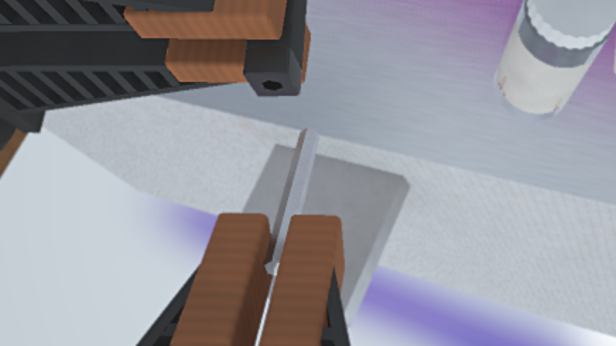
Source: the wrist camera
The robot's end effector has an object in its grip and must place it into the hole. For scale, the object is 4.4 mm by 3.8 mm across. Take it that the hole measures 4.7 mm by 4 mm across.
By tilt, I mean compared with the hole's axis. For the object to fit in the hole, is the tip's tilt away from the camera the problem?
Yes

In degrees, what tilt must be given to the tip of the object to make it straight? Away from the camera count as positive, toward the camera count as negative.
-31°

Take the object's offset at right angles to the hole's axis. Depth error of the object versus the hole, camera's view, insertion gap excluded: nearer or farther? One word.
farther

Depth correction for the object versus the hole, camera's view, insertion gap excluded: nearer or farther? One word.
nearer

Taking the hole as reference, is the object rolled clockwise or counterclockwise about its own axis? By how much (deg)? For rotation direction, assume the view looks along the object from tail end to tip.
Unclear from this view: probably between 5° clockwise and 28° counterclockwise. A closer look or another angle would help.
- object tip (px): (309, 135)
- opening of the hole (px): (272, 85)
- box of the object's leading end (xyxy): [300, 127, 319, 142]
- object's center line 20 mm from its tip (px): (294, 193)
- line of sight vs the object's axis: 36°
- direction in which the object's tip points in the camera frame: [0.02, -0.63, 0.78]
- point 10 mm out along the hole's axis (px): (268, 128)
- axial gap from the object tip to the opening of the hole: 8.5 mm
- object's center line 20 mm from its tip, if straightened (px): (303, 223)
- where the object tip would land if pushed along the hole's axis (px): (312, 99)
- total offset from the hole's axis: 9.9 mm
